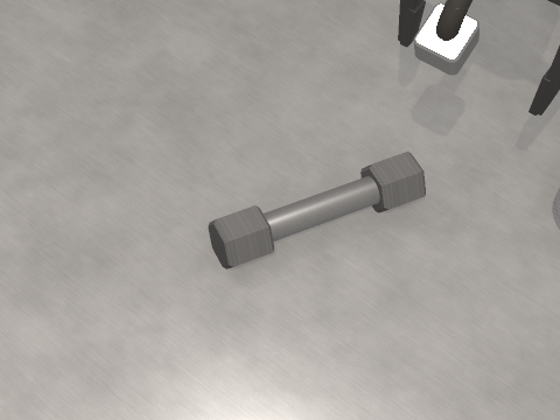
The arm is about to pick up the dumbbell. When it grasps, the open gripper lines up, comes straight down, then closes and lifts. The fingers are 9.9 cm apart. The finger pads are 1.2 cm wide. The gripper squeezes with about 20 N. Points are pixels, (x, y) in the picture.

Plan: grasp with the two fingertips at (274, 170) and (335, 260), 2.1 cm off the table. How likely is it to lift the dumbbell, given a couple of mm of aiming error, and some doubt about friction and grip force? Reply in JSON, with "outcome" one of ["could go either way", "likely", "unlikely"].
{"outcome": "could go either way"}
